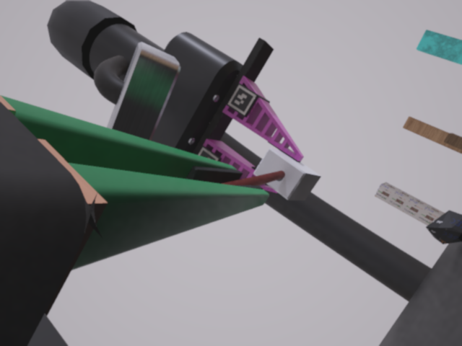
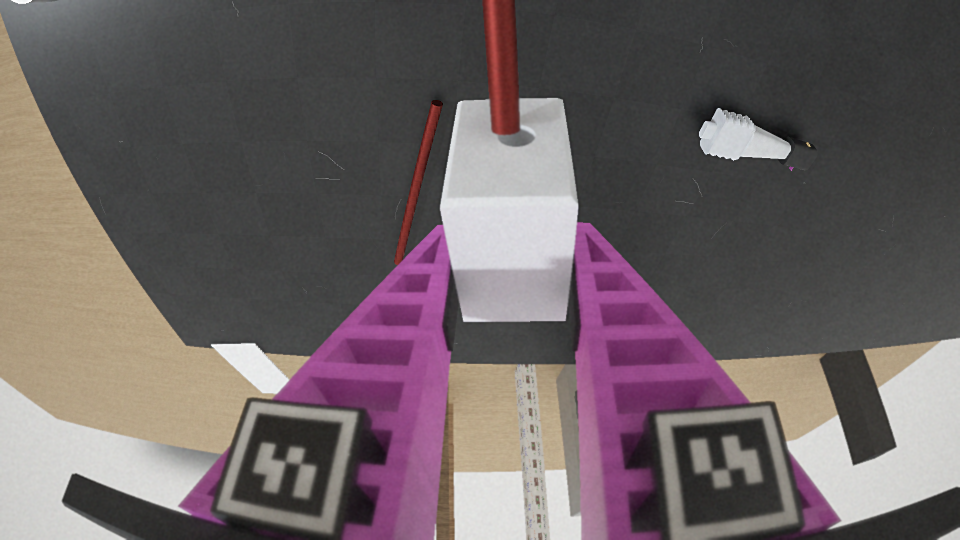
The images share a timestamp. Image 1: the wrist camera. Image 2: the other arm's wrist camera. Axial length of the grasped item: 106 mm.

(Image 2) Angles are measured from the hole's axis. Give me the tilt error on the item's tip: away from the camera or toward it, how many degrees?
Toward the camera, 13°
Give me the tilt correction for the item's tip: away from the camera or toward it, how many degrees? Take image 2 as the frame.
Away from the camera, 13°
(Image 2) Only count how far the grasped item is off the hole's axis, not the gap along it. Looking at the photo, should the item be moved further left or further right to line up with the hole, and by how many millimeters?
Further right, 2 mm
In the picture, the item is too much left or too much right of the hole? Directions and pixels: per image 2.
Too much left
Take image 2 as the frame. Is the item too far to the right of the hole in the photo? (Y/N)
N
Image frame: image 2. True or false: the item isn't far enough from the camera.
False
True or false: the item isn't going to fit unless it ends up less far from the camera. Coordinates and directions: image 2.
True
